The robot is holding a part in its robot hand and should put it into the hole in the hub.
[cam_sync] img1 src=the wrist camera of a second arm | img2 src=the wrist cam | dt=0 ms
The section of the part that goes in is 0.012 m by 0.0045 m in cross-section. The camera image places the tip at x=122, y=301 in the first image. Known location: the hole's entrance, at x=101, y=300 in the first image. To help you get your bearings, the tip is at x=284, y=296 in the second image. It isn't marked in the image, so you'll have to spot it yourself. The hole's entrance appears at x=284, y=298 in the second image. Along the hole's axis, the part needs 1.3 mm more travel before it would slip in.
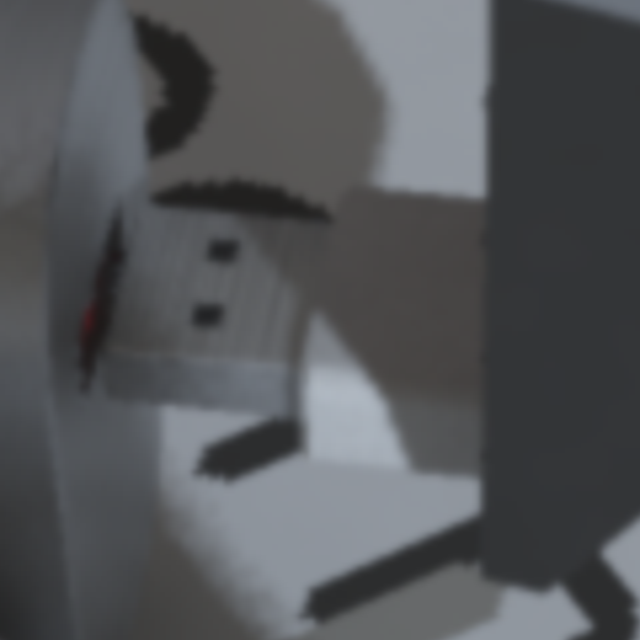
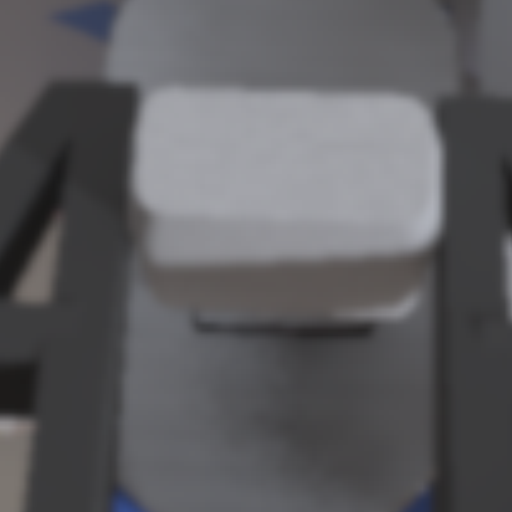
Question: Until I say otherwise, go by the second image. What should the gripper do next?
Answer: It's lined up and straight, so guide it straight in.
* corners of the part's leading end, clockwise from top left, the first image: x=138, y=202, x=143, y=257, x=105, y=401, x=100, y=347
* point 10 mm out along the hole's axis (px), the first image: x=267, y=317
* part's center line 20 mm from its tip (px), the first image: x=456, y=335
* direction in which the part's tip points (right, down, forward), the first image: [-0.99, -0.12, 0.10]
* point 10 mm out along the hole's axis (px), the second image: x=284, y=267
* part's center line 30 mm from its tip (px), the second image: x=284, y=182
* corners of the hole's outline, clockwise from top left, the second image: x=199, y=262, x=371, y=268, x=370, y=334, x=196, y=328
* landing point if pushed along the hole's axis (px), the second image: x=284, y=299
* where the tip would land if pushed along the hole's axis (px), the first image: x=101, y=299
